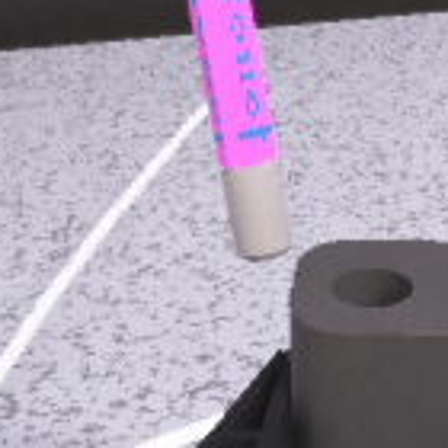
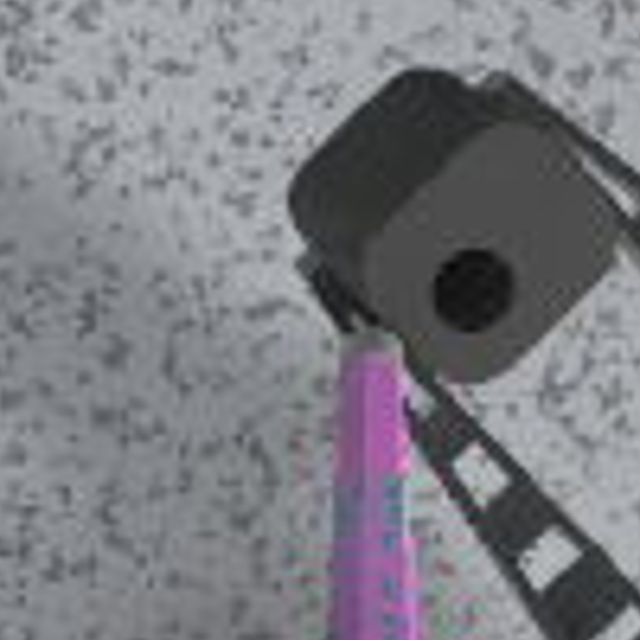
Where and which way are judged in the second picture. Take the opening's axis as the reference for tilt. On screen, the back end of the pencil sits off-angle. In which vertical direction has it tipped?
Up
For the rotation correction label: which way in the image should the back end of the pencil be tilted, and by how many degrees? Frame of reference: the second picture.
Right, 15°
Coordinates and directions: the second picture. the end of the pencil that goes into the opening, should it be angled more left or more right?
left
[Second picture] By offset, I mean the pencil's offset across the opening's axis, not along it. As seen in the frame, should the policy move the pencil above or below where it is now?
Above
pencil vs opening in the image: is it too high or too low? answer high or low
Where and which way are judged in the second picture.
low
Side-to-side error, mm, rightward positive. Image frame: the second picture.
-13 mm
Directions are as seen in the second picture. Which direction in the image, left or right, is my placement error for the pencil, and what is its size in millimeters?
Left, 13 mm
